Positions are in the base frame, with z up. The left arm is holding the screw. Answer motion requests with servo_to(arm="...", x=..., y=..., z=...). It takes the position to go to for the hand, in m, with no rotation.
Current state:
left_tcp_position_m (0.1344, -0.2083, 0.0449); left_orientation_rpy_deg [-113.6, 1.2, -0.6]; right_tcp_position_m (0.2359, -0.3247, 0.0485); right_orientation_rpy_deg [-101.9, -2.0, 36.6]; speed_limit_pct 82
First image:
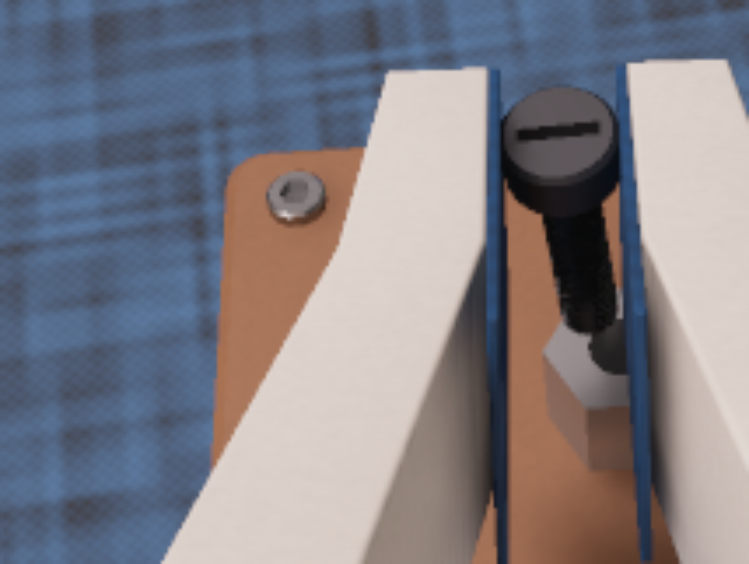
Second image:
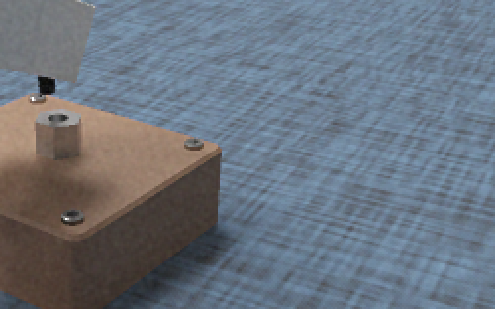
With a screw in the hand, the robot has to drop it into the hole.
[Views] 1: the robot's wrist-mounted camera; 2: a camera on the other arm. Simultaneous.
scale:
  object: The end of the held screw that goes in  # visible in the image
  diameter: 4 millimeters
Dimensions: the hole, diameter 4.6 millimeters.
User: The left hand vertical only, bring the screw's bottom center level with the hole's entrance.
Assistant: servo_to(arm="left", x=0.1344, y=-0.2083, z=0.0391)
